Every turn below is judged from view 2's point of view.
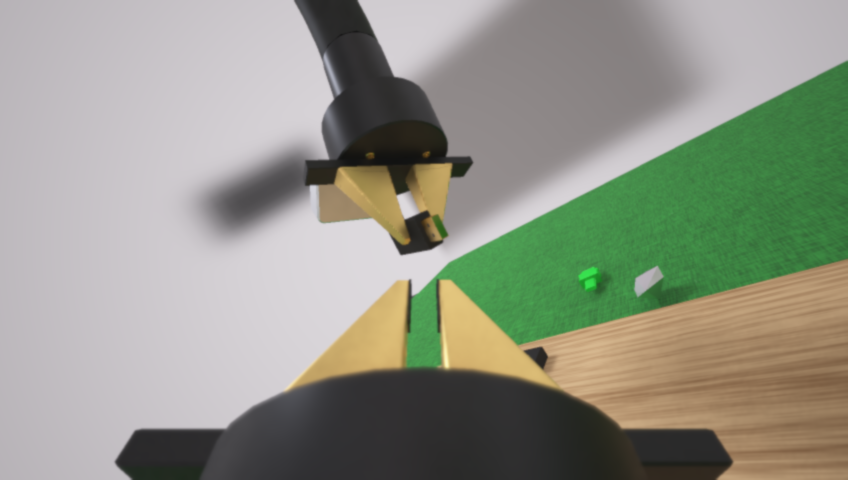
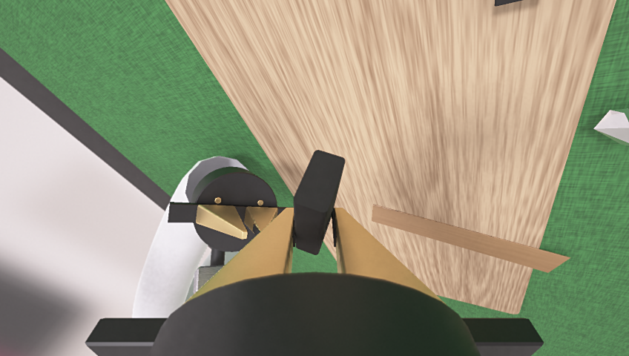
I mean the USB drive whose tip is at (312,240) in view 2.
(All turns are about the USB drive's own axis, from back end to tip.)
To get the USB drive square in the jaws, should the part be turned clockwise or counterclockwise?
Counterclockwise
